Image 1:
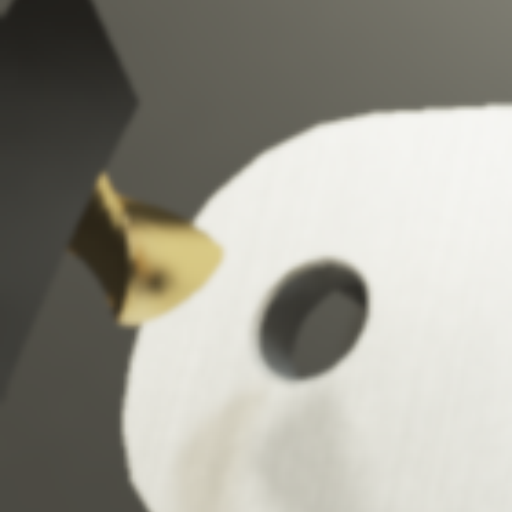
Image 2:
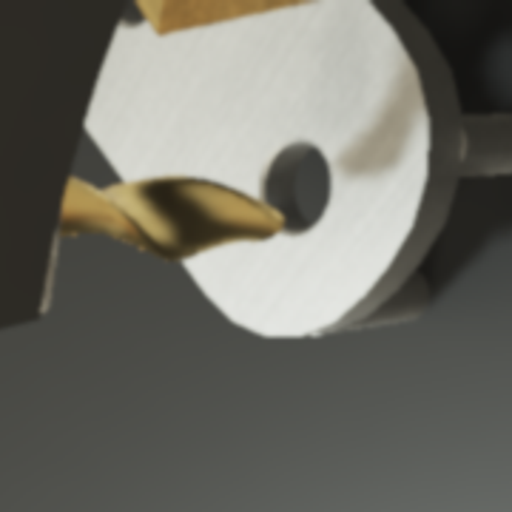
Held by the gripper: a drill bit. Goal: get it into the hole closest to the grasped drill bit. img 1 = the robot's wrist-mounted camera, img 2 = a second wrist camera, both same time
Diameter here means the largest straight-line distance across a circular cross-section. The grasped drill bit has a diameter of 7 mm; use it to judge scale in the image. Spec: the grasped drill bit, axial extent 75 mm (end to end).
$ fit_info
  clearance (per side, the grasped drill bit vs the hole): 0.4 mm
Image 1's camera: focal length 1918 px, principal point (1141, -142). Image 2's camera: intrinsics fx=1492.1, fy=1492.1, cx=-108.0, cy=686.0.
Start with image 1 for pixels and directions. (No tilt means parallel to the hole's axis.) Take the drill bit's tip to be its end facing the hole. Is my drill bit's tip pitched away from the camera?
Yes.

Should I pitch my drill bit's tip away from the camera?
No.

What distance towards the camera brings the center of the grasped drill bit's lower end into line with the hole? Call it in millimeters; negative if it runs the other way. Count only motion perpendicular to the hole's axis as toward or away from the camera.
3.6

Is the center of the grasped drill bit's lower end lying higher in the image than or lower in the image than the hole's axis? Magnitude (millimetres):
lower, 1.9 mm

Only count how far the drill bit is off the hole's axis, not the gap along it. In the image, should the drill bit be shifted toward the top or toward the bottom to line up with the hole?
Toward the top
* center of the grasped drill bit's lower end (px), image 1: (174, 283)
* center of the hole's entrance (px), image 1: (310, 319)
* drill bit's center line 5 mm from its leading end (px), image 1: (134, 258)
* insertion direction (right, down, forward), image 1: [0.19, 0.51, 0.84]
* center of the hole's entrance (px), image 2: (294, 187)
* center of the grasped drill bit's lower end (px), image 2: (255, 224)
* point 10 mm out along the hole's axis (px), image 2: (216, 193)
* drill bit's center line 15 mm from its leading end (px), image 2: (117, 215)
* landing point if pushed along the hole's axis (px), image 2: (320, 217)
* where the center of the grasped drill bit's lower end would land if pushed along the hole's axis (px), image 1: (252, 325)

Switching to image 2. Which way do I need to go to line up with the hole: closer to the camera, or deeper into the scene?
Deeper into the scene.

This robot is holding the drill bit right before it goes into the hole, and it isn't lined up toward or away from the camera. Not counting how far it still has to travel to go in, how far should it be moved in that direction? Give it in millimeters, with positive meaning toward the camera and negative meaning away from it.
-3.0 mm
